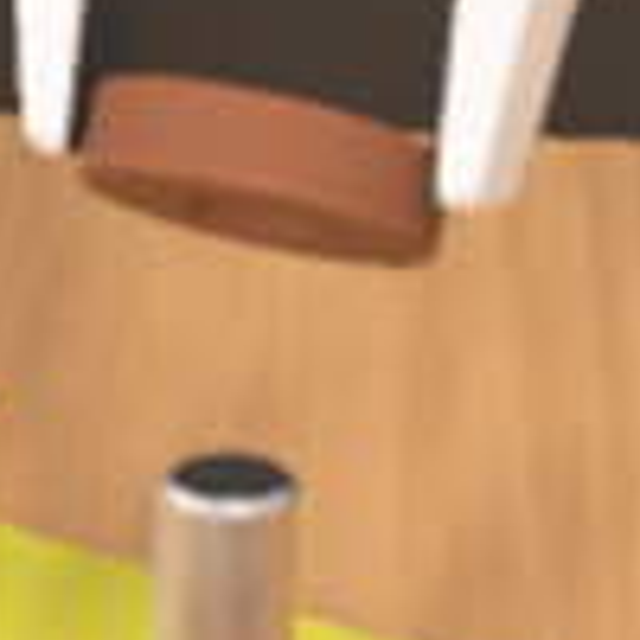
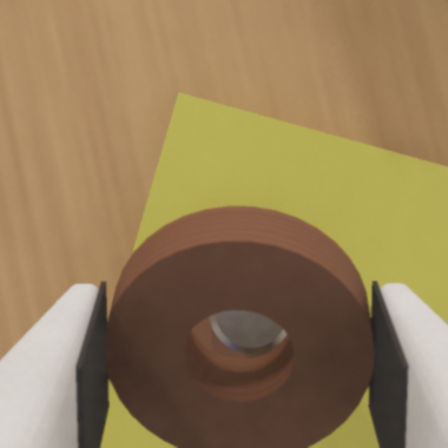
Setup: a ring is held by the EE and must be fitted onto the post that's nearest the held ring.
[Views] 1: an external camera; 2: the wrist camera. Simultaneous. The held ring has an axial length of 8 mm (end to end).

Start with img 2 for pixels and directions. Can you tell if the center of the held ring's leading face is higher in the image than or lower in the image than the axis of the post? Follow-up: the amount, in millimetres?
higher, 0.3 mm
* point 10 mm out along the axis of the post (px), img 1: [232, 372]
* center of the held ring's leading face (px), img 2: [240, 315]
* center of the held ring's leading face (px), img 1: [255, 219]
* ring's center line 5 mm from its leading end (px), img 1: [269, 163]
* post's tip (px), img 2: [251, 310]
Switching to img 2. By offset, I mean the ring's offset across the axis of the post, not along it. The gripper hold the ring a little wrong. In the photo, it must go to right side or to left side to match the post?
Right side
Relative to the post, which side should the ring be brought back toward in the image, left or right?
Right
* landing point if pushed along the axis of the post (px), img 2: [238, 308]
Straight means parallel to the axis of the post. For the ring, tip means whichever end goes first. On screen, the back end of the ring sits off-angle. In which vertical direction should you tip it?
Up
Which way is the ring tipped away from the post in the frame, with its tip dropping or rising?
rising
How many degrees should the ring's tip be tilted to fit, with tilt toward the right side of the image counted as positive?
-3°
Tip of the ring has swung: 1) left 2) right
2
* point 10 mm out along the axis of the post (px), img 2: [253, 313]
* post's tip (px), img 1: [229, 477]
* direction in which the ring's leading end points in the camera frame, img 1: [-0.23, 0.97, -0.10]
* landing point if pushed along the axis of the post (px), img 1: [249, 481]
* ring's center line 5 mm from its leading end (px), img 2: [239, 340]
